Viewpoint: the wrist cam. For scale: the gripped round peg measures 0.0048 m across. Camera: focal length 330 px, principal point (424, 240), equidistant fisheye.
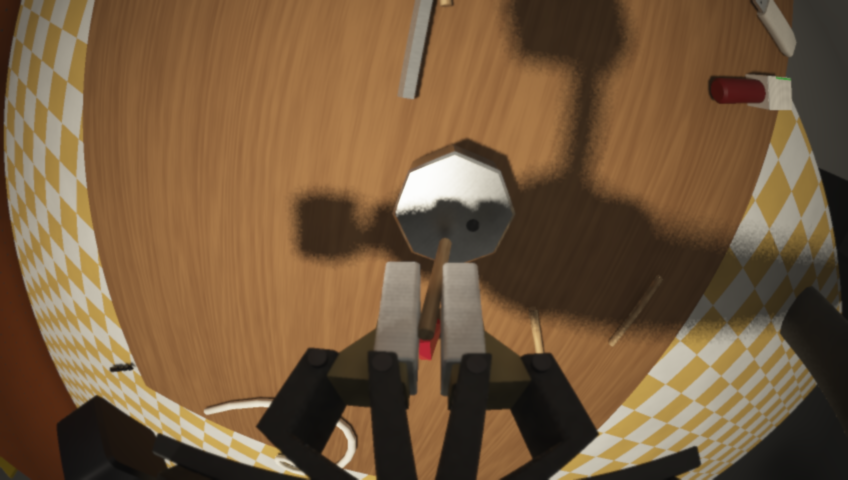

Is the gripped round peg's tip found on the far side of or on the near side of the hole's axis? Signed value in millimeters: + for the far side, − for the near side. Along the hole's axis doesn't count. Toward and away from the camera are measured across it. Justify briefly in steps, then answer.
Tip at (445, 243), hole at (472, 225)
Gap along the axis ≈ 5.2 mm
Pushed straight in, it lands at (445, 237)
Its miss has a component of 9.8 px to the far side
Scale that way ≈ 2.3 px/mm
Offset = 9.8 / 2.3 = 4.3 mm
Answer: 4.3
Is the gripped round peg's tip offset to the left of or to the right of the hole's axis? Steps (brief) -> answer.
Tip at (445, 243), hole at (472, 225)
Gap along the axis ≈ 5.2 mm
Pushed straight in, it lands at (445, 237)
Its miss has a component of 28.5 px left
Scale that way ≈ 2.5 px/mm
Offset = 28.5 / 2.5 = 11.4 mm
Answer: left
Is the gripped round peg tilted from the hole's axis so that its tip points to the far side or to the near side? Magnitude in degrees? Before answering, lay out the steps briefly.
Tip at (445, 243)
50 mm back along its center line: (425, 330)
If it were straight, that would be at (444, 326)
The difference has a component of 3.7 px to the far side
At about 2.93 px/mm, that's 3.7 / 2.93 = 1.3 mm
Its rear end leans asin(1.3 / 50) = 1° that way, so its tip points to the near side
Answer: 1° to the near side
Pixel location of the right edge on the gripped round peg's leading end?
(451, 243)
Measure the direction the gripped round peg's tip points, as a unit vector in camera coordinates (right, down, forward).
[0.16, -0.45, 0.88]
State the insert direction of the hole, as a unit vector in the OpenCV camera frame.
[0.06, -0.42, 0.91]
